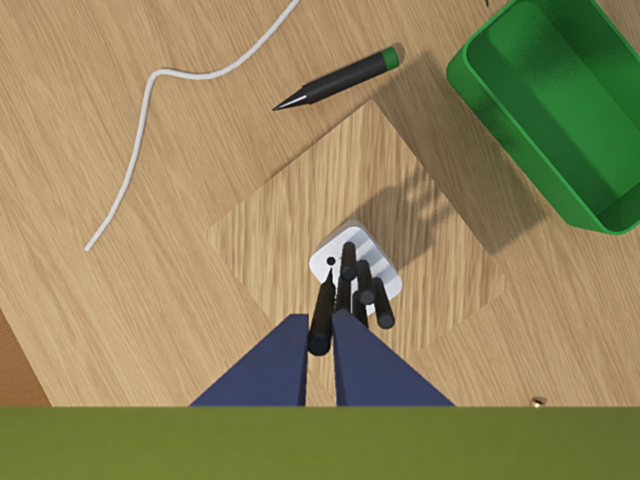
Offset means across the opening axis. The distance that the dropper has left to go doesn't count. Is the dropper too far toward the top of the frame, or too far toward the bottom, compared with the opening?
Too far toward the bottom
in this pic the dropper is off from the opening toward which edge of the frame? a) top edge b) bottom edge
b
